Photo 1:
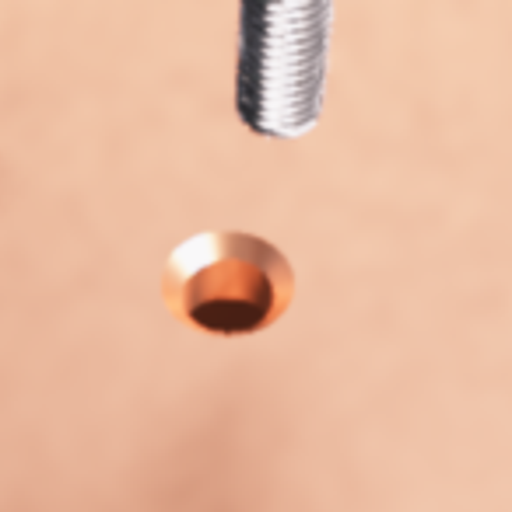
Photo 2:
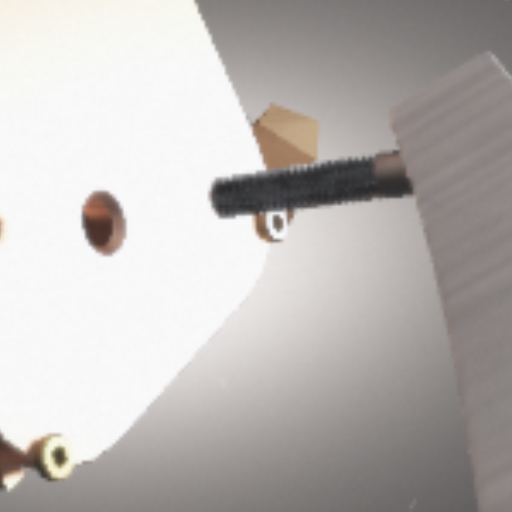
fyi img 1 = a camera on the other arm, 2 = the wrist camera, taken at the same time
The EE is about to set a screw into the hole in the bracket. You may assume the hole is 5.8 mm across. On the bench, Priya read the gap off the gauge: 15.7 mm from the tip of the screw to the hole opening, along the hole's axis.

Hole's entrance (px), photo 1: (227, 283)
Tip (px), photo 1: (278, 106)
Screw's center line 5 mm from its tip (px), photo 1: (283, 42)
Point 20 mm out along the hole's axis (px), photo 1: (233, 42)
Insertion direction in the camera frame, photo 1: [0.06, 0.44, 0.90]
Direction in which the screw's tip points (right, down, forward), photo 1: [0.04, 0.40, 0.91]
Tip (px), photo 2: (220, 198)
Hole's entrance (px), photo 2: (104, 222)
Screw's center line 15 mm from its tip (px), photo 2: (336, 182)
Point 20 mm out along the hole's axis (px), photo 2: (238, 199)
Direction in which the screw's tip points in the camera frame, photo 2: [-0.71, 0.13, 0.70]
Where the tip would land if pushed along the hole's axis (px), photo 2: (116, 215)
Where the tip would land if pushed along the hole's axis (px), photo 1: (269, 289)

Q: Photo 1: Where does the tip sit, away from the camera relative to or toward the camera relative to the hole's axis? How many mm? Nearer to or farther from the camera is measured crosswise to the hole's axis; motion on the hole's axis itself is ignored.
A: 0 mm

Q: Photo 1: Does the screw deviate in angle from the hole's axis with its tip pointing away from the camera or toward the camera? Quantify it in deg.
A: 2 deg away

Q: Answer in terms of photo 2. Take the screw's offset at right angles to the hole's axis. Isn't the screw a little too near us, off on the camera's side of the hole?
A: No

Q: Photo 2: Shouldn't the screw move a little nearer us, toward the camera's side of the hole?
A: Yes
